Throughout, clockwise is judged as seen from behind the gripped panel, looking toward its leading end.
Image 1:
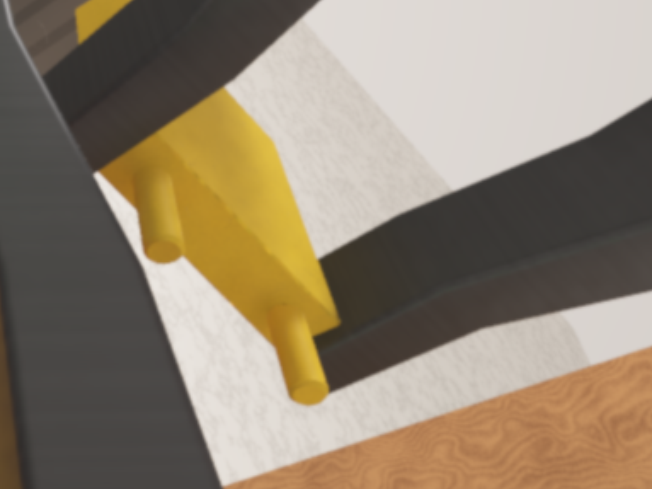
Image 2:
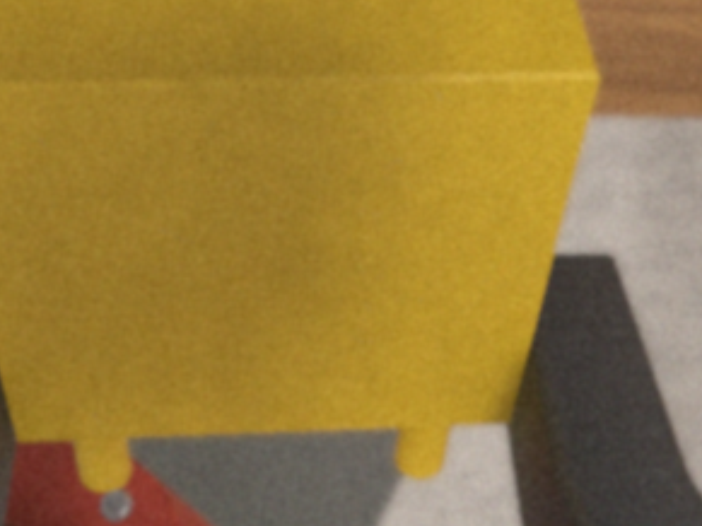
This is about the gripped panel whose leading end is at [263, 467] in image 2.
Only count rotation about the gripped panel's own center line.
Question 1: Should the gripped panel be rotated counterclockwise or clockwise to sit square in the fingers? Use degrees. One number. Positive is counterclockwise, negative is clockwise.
-3
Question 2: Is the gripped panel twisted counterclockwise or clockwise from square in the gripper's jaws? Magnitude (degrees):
3° counterclockwise
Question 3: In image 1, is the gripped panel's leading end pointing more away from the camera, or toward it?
Toward
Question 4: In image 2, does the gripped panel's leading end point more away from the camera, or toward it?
Away
